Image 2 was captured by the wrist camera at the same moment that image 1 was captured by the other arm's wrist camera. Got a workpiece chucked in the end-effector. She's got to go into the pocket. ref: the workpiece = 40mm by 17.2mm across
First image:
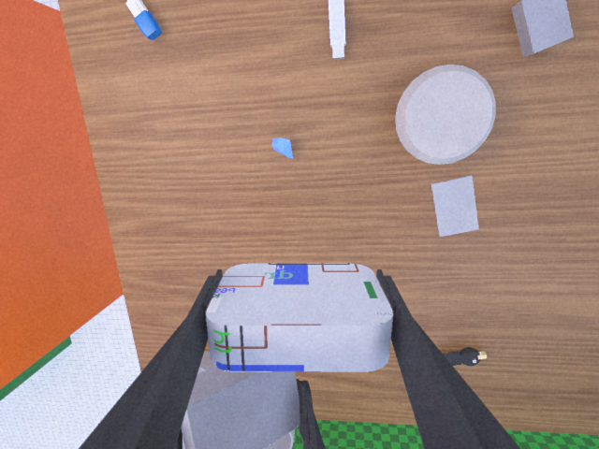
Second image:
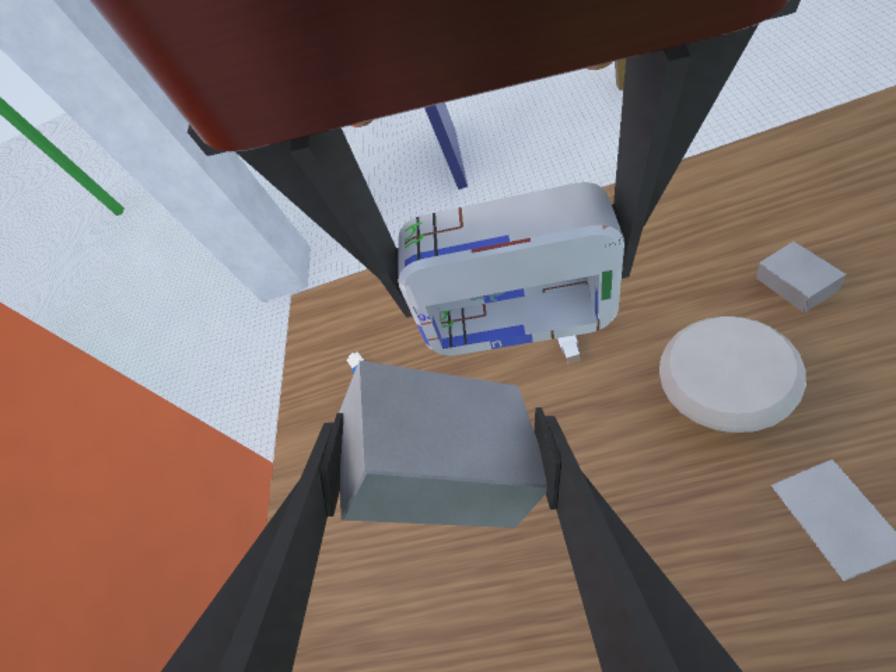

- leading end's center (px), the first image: (234, 369)
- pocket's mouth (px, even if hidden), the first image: (297, 324)
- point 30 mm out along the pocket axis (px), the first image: (297, 394)
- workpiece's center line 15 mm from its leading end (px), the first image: (241, 407)
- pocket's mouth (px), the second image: (514, 314)
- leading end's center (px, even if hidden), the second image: (430, 396)
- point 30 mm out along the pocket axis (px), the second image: (532, 420)
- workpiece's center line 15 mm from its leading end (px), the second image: (439, 447)
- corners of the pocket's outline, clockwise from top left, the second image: (425, 306), (599, 274), (597, 322), (442, 349)
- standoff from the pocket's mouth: 19.4 mm
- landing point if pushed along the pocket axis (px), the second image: (427, 331)
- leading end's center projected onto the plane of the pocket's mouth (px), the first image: (230, 322)
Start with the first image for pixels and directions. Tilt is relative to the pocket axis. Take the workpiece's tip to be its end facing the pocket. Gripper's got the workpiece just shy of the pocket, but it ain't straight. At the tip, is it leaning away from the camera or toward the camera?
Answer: Away
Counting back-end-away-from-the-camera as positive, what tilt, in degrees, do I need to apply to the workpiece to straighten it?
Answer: 11 degrees
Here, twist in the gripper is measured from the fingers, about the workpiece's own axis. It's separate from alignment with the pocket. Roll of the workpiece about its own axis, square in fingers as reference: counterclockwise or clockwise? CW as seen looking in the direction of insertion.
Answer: clockwise
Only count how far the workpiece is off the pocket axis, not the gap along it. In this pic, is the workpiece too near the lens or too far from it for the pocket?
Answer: Too far
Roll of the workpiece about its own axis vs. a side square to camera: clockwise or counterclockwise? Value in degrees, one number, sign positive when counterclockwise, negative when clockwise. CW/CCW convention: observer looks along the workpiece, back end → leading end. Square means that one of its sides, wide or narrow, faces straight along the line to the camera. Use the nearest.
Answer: -19
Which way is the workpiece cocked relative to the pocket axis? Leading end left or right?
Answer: left
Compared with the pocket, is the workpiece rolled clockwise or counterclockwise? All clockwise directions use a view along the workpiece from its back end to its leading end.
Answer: clockwise
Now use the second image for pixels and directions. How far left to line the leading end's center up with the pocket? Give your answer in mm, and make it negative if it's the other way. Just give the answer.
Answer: -23.0
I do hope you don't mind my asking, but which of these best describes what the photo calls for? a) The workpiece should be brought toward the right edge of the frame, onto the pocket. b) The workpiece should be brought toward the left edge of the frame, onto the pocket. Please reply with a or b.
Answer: a
